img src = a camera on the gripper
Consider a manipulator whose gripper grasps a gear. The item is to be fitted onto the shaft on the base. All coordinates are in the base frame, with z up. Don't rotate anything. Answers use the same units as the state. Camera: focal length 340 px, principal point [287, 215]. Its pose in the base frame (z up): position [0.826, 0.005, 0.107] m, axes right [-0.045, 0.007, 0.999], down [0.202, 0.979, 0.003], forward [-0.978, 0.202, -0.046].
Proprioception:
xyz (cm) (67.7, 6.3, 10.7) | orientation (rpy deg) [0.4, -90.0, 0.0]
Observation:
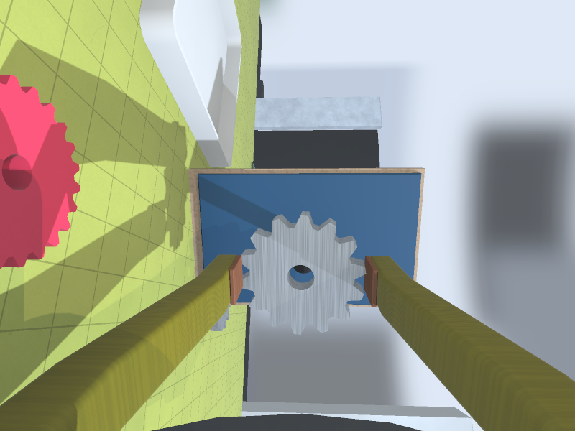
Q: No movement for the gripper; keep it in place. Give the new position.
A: (67.7, 6.3, 10.7)

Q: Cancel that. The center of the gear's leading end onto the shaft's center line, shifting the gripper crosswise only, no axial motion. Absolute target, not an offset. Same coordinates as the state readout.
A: (67.7, 6.3, 10.8)
